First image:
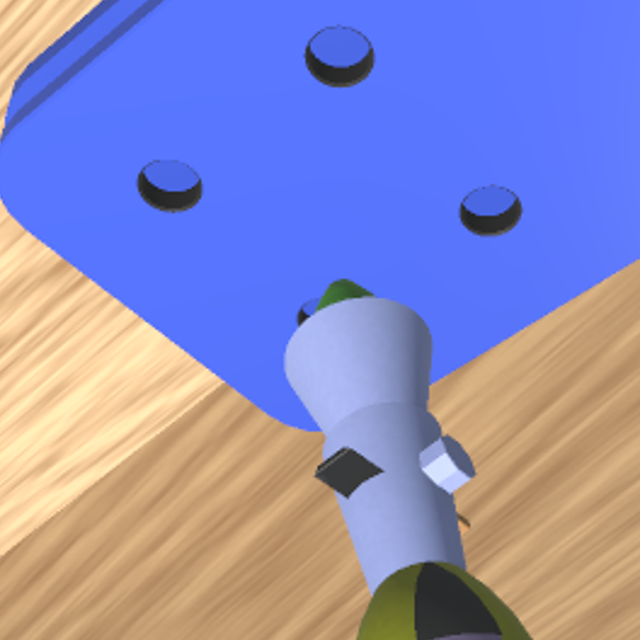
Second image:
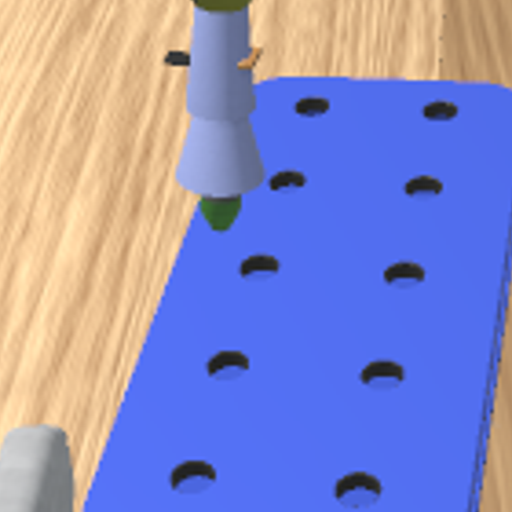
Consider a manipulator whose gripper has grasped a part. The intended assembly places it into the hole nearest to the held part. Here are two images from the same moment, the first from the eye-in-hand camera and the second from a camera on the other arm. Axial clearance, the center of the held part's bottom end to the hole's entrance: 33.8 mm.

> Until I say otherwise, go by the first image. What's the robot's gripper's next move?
Swing the part's rear end 10° left, pivoting on its tip. Shift the part 4.7 mm closer to the camera. Then slide it straight in.
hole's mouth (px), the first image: (339, 57)
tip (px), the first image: (342, 292)
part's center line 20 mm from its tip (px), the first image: (379, 432)
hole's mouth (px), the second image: (227, 365)
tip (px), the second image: (220, 226)
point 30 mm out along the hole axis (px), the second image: (205, 232)
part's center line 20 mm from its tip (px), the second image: (220, 115)
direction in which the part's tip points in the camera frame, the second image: [-0.06, 0.83, 0.55]
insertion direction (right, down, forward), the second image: [0.05, 0.75, 0.66]
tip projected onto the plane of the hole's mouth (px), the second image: (244, 377)
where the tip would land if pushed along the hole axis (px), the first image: (342, 94)
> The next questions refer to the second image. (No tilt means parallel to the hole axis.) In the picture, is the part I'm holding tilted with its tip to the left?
Yes
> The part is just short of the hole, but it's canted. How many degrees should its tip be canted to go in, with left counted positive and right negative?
-8°
